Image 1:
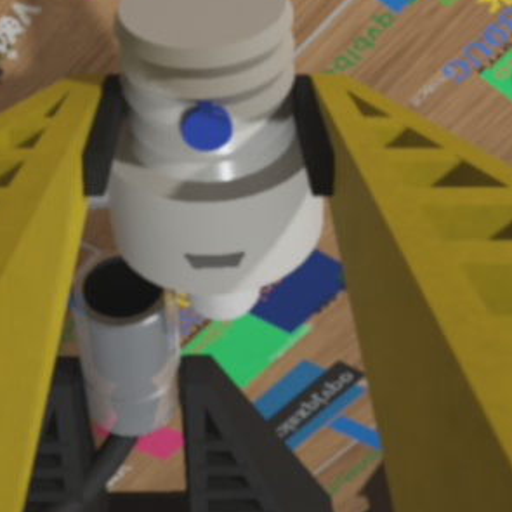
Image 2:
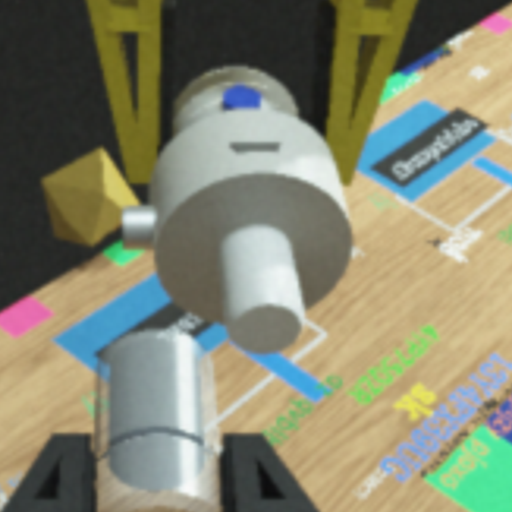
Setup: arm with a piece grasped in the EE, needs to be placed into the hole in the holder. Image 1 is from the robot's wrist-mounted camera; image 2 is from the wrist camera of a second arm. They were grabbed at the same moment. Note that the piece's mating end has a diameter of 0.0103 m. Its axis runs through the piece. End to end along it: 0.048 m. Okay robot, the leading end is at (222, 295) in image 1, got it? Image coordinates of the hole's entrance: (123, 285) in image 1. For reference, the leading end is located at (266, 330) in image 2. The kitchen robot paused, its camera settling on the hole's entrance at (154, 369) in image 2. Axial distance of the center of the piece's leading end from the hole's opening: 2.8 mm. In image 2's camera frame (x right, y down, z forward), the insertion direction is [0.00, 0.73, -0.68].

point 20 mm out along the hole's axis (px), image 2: (152, 265)
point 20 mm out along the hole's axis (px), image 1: (112, 183)
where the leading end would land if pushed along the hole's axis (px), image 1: (223, 308)
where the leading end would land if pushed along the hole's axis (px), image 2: (268, 345)
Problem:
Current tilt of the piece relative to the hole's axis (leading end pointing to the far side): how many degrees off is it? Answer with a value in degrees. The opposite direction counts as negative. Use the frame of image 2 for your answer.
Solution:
-1
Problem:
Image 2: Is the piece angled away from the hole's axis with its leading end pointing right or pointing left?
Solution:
right
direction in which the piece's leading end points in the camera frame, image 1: [0.06, 0.84, 0.55]
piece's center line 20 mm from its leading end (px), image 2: (249, 231)
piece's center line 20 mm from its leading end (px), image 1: (215, 186)
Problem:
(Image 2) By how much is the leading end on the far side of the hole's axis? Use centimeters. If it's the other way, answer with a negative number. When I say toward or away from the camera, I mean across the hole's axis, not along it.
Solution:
-0.3
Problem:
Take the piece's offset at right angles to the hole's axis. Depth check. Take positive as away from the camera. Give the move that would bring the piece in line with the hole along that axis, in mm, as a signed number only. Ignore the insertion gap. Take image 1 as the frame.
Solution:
+6
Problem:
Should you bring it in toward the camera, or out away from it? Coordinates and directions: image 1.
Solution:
Out away from it
